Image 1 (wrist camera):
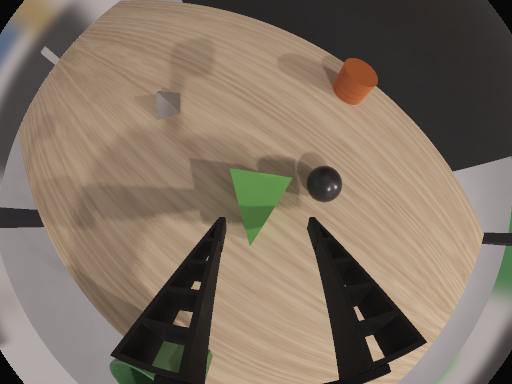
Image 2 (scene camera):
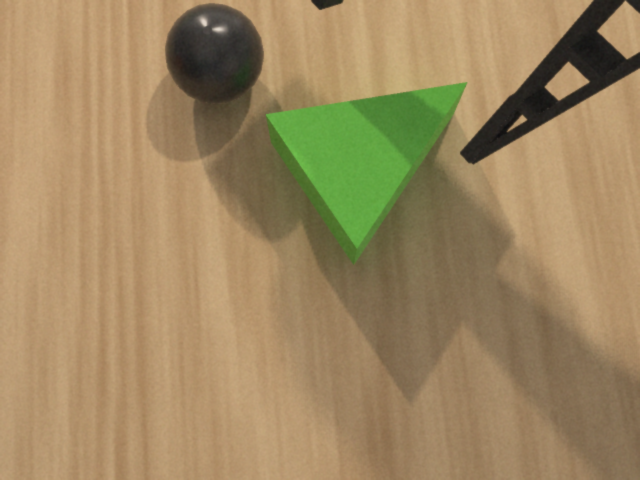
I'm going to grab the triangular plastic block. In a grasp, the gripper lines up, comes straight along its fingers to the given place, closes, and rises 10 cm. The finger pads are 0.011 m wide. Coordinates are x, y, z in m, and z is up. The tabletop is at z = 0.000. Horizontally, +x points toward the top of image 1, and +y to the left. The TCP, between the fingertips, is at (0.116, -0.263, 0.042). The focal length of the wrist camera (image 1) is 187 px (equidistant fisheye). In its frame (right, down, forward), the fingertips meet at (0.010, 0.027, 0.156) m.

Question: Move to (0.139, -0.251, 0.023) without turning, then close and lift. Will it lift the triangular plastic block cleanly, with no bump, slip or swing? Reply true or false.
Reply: true

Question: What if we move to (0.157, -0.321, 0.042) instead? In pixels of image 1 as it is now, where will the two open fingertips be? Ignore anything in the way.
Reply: (294, 174) and (363, 176)

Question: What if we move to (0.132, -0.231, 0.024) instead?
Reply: (197, 204) and (269, 205)
